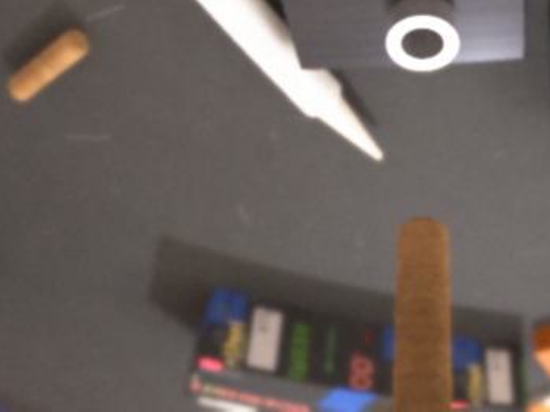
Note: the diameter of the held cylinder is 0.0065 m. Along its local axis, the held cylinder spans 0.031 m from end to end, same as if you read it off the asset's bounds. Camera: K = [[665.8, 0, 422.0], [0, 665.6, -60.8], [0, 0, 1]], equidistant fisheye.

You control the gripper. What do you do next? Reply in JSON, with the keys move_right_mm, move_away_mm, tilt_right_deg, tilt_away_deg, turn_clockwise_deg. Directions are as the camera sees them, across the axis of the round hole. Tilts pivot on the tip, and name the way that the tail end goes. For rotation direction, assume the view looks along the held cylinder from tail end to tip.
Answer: {"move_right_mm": 0.0, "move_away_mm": 0.3, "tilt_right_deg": 0, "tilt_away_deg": 0, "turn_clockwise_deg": 0}
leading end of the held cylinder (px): (422, 226)
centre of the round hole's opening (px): (422, 44)
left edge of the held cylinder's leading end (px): (404, 226)
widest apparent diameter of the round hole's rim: 47 px
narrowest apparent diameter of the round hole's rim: 34 px
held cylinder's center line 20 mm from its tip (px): (422, 368)
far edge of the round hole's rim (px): (422, 60)
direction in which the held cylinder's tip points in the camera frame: [0.00, -0.54, 0.84]
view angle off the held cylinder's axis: 58°
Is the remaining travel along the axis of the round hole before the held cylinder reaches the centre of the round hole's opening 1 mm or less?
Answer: no
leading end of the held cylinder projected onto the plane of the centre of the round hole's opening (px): (422, 42)
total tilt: 0°
